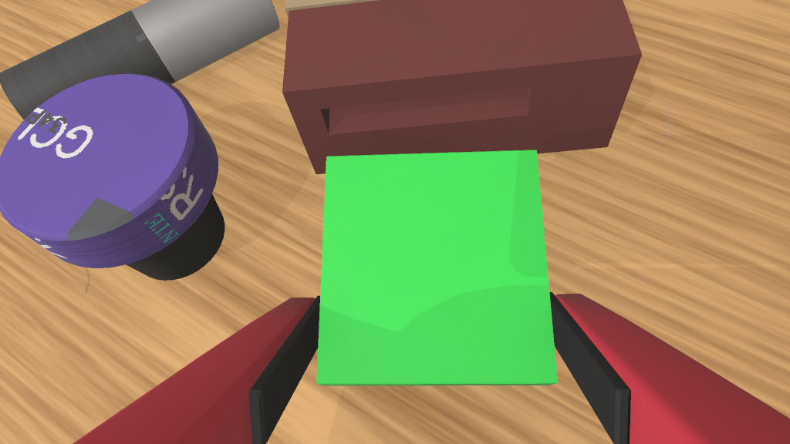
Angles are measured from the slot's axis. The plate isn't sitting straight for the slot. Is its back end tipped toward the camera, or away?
Away

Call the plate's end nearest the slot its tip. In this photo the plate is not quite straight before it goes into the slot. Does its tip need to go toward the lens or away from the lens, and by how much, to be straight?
Away from the lens, 10°

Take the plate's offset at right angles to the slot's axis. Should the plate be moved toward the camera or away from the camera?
toward the camera

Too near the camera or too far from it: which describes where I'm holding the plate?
Too far from it.

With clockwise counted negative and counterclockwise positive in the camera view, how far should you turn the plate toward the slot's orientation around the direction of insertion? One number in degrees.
+2°

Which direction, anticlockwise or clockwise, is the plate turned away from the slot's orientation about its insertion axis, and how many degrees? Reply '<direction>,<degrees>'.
clockwise,2

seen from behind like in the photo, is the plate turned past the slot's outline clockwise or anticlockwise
clockwise

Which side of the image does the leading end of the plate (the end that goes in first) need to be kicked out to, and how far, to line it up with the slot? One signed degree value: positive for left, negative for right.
3°

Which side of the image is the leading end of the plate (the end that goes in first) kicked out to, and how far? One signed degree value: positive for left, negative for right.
-3°

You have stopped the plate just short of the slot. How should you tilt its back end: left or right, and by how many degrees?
Right, 3°
